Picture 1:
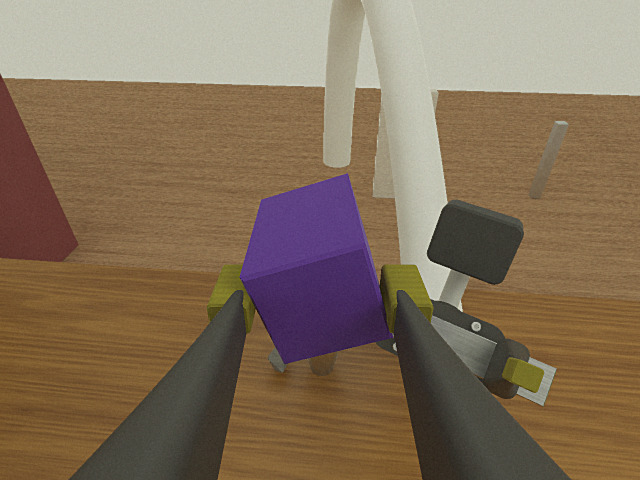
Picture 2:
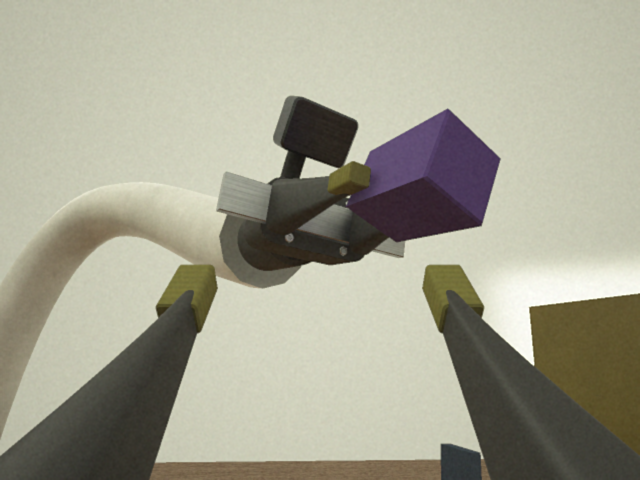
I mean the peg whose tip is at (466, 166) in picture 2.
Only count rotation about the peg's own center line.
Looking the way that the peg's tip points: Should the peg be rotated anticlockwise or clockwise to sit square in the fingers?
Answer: Clockwise
